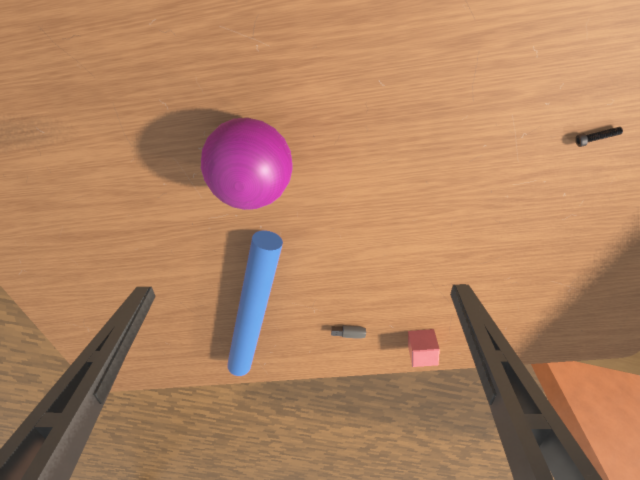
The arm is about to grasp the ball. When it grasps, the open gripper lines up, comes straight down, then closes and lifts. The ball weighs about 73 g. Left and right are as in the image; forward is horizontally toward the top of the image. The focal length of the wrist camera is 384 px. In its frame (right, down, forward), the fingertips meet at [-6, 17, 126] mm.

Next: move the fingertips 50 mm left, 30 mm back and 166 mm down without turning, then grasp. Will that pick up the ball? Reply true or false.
true
